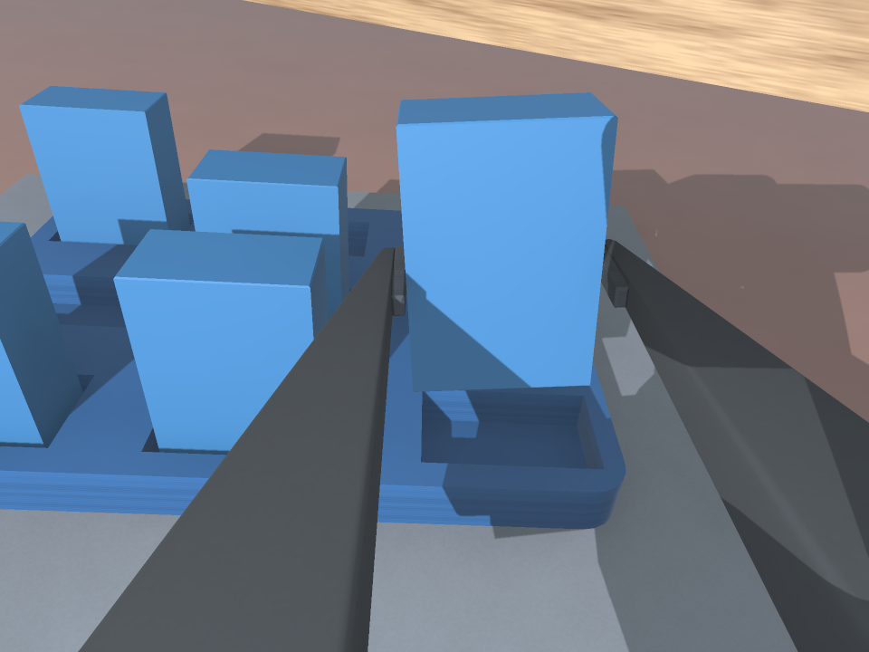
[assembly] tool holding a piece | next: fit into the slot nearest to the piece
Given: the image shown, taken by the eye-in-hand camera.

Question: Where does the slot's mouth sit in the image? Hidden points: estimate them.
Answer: (508, 426)
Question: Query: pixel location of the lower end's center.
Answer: (497, 363)
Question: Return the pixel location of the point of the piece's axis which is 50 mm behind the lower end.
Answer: (500, 150)
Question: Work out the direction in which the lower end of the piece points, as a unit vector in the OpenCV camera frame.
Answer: [0.04, 0.86, 0.51]
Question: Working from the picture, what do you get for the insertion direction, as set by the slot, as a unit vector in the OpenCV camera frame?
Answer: [-0.06, 0.81, 0.59]
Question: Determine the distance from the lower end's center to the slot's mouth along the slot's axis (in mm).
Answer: 22.9 mm
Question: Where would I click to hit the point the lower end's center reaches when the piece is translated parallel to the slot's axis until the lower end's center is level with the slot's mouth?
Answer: (486, 433)
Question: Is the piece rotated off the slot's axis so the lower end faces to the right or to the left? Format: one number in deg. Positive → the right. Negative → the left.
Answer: 6
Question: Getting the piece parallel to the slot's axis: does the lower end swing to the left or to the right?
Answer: left
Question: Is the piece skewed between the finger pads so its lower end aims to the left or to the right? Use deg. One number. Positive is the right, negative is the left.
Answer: 0
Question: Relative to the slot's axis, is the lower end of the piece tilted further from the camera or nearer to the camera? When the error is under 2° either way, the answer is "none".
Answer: nearer
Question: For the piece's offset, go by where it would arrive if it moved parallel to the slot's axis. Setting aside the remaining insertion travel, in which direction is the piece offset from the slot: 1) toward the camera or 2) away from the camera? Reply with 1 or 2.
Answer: 1
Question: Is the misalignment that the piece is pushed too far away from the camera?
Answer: No
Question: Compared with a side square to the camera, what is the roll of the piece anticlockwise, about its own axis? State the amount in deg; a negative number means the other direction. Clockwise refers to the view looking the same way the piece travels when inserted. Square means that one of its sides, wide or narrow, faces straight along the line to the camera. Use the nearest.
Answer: 6
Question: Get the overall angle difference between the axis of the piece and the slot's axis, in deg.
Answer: 8°
